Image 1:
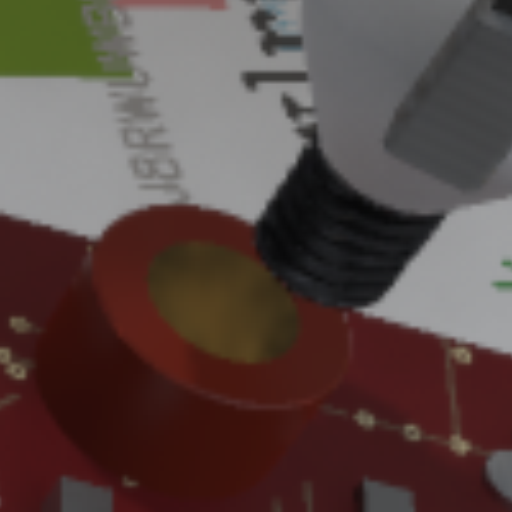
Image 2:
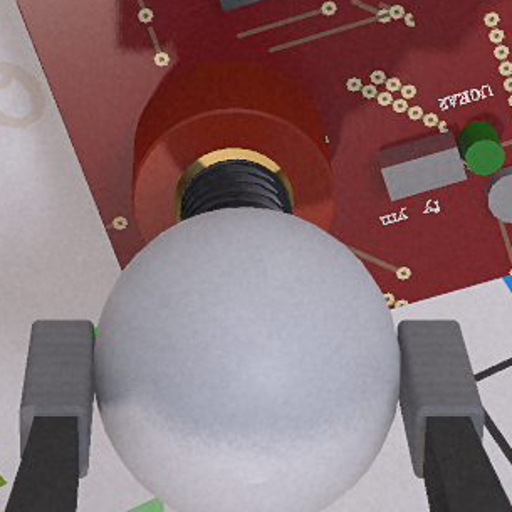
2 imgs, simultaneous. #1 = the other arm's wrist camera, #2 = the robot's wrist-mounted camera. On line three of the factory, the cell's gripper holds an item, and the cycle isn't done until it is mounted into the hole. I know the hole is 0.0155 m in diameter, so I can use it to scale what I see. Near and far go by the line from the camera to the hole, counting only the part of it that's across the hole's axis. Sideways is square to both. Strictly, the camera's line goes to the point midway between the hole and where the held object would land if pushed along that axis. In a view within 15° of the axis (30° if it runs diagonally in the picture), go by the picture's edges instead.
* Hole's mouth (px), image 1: (223, 301)
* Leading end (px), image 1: (319, 258)
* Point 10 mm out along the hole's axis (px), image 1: (270, 233)
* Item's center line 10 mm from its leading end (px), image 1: (371, 186)
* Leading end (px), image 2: (235, 206)
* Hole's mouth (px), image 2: (233, 202)
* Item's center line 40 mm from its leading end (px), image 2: (249, 409)
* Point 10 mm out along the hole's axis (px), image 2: (236, 243)
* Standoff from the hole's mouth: 10 mm
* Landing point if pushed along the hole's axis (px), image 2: (232, 167)
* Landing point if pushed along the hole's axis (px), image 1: (271, 324)

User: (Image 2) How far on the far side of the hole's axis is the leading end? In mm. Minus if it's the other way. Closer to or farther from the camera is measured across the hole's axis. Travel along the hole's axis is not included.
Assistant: -5

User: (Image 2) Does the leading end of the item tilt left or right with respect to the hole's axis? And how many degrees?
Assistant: 0.0°
